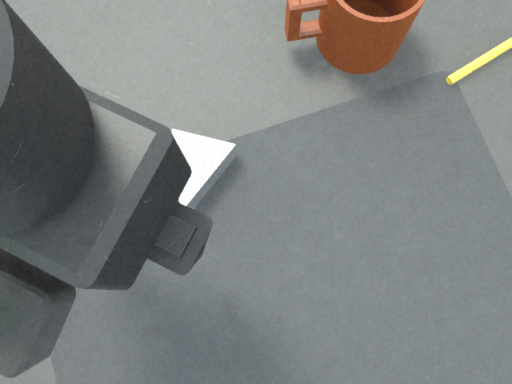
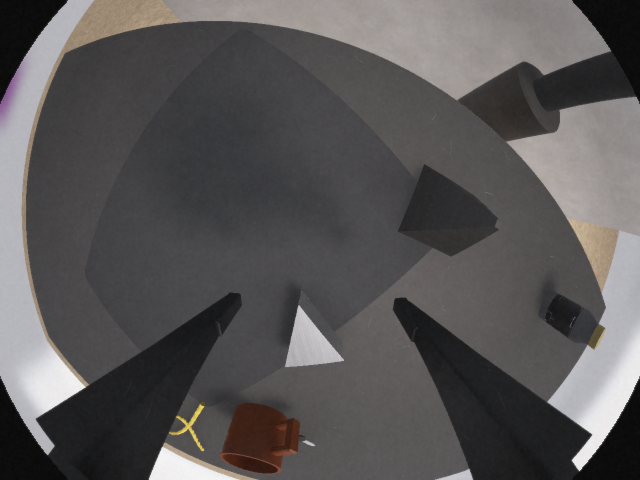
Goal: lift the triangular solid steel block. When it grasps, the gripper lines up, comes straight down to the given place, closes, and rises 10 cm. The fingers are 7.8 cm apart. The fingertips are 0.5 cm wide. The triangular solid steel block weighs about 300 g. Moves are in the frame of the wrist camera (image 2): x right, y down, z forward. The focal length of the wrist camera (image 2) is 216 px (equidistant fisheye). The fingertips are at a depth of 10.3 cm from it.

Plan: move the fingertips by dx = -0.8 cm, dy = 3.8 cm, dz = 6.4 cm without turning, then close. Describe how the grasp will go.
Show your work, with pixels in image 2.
Open fingertips: [262, 322] and [355, 326]
Their height above the table: 1.0 cm
Way in: clear.
The fingers overlap it by 1.6 cm from their tips.
Width at the pads: 2.7 cm
Once gripped, the pads press on it about 25° from head-on.
Weight: about 300 g
Center of mass: [310, 337], 1.0 cm horizontally from the middle of where it's gripped
The pads can hold that.
Answer: It's held firmly, and lifts cleanly.
